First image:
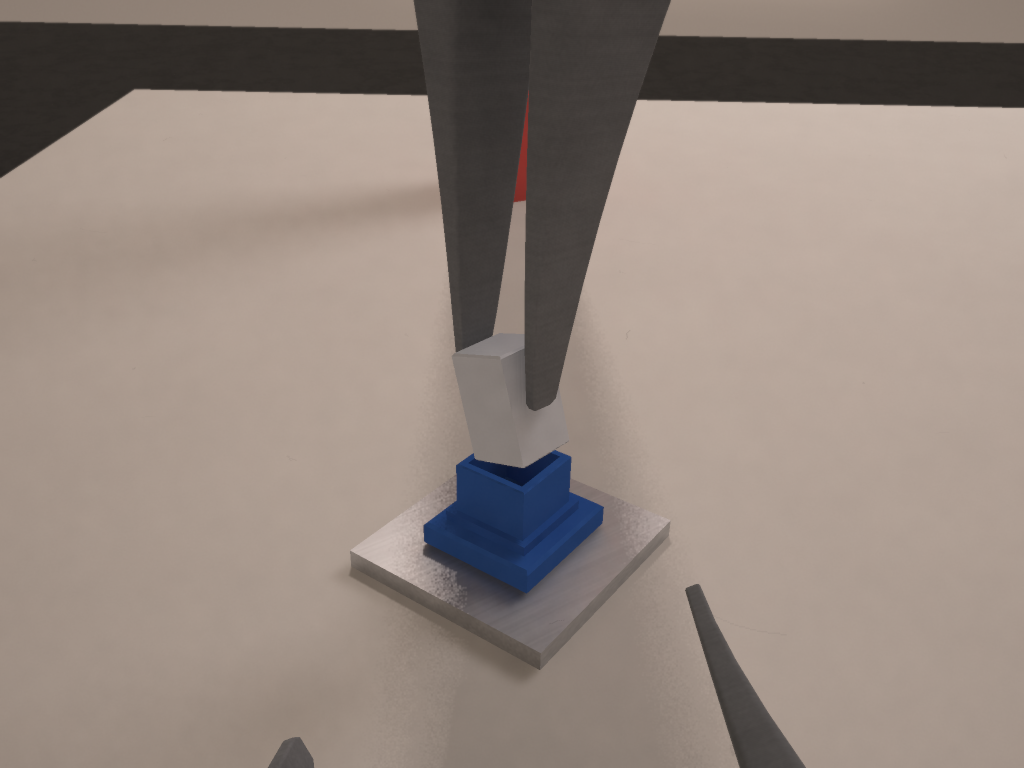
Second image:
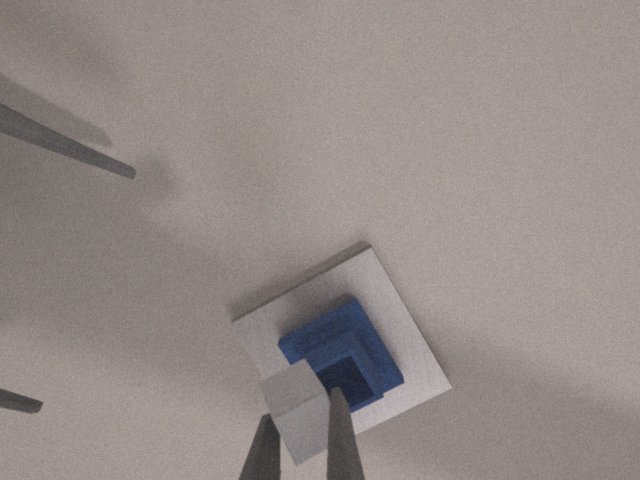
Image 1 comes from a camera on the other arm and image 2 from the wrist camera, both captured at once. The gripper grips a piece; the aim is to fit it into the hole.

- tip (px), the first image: (522,451)
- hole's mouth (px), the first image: (514,459)
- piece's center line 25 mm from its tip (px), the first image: (501,354)
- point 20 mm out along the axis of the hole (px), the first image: (516,394)
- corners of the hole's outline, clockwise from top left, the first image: (468,463), (507,434), (560,456), (522,486)
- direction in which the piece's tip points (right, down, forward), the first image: [0.20, 0.94, 0.28]
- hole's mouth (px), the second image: (340,386)
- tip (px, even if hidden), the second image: (291,391)
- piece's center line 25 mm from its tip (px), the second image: (308,424)
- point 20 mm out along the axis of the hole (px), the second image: (340,417)
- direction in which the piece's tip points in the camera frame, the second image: [-0.23, -0.12, 0.97]
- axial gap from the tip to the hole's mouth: 14 mm
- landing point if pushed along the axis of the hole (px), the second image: (295,371)
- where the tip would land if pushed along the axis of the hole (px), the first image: (521,497)

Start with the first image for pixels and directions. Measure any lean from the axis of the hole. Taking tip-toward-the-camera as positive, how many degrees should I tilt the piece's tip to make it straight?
-12.1 degrees

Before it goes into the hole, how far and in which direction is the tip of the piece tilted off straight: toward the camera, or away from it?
12.1° toward the camera

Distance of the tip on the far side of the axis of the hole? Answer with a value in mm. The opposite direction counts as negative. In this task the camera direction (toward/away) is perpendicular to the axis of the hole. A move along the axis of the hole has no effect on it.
-17

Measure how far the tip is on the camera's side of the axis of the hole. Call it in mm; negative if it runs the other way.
17

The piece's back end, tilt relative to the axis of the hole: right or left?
left

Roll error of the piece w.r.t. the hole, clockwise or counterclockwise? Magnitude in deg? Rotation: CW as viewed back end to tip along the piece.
clockwise, 6.5°

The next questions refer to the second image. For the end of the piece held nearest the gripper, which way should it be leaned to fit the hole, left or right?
left

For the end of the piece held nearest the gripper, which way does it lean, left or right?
right
